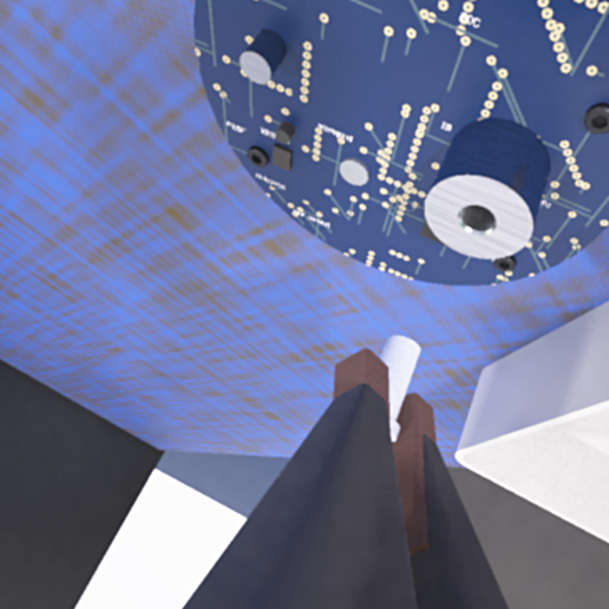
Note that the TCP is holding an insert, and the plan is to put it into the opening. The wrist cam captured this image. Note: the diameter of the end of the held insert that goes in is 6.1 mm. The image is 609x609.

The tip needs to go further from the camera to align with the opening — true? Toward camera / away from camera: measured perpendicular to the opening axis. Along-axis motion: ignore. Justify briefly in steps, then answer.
Tip at (403, 345), opening at (477, 220)
Gap along the axis ≈ 29.7 mm
Pushed straight in, it lands at (451, 225)
Its miss has a component of 14.2 px further from the camera
Scale that way ≈ 3.58 px/mm
Offset = 14.2 / 3.58 = 4.0 mm
Answer: No

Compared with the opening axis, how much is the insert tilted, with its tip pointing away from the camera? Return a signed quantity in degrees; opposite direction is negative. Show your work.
If it were straight, the insert would be seen about 61° from end-on
It's seen about 61° from end-on
Its back end leans 61 - 61 = 0°
Answer: 0

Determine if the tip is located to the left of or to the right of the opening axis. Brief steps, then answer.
Tip at (403, 345), opening at (477, 220)
Gap along the axis ≈ 29.7 mm
Pushed straight in, it lands at (451, 225)
Its miss has a component of 21.9 px to the left
Scale that way ≈ 5.08 px/mm
Offset = 21.9 / 5.08 = 4.3 mm
Answer: Left

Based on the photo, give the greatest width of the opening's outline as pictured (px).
35

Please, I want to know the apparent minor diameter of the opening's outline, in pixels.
25

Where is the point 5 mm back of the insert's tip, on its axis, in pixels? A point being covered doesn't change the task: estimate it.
(395, 369)

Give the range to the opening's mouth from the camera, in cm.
11.5 cm

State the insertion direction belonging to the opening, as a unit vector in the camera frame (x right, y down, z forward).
[0.34, -0.83, 0.44]

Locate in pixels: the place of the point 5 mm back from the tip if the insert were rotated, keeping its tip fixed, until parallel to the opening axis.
(394, 369)
